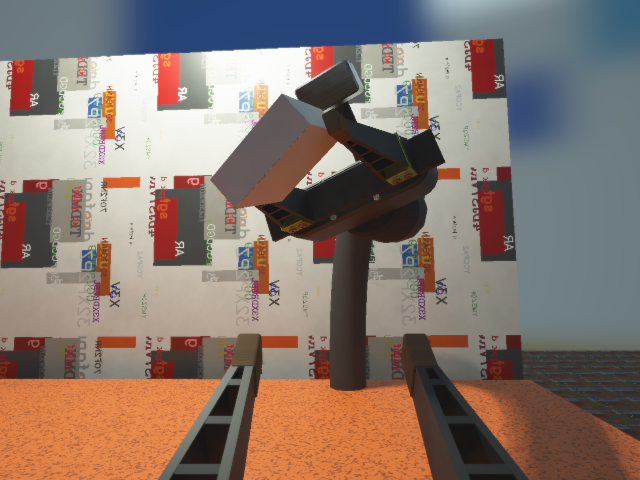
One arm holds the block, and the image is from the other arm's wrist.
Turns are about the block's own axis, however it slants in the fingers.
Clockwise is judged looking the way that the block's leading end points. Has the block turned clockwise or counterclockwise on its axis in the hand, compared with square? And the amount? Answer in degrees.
clockwise, 19°
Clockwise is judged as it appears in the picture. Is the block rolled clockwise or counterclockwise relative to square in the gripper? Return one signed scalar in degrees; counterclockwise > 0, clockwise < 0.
+19
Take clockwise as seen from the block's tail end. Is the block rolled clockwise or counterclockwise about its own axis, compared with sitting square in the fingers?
clockwise
